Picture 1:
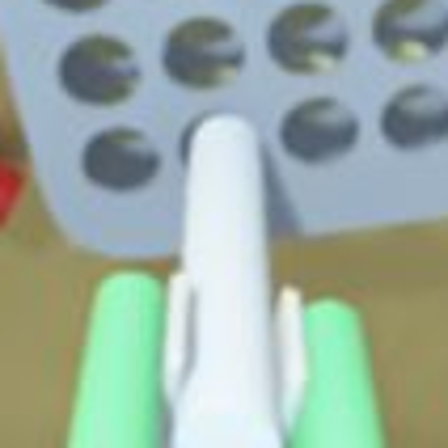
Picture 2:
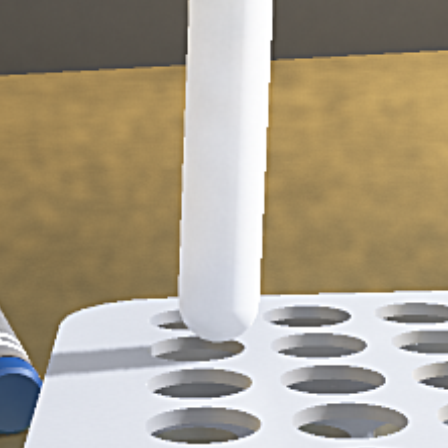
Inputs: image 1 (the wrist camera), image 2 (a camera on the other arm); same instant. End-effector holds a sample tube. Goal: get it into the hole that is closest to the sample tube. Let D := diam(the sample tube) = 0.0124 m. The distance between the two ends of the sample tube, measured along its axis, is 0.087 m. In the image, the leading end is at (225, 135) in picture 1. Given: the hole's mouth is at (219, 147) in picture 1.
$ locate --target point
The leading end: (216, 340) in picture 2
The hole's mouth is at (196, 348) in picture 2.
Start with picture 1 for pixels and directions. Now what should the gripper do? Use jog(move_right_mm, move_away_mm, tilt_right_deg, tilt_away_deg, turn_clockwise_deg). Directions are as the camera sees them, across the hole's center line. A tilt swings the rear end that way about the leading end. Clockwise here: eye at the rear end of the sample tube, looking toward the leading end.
jog(-1.3, 3.4, 1, 3, 0)
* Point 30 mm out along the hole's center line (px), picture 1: (222, 233)
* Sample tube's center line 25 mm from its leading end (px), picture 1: (225, 197)
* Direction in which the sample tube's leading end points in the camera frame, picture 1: [0.00, -0.58, 0.81]
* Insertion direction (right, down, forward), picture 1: [-0.02, -0.63, 0.78]
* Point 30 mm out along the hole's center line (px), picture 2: (191, 157)
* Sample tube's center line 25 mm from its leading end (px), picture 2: (223, 179)
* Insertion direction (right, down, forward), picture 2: [0.02, 0.98, 0.18]
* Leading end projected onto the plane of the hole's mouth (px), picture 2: (217, 350)
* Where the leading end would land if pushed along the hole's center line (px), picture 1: (225, 131)
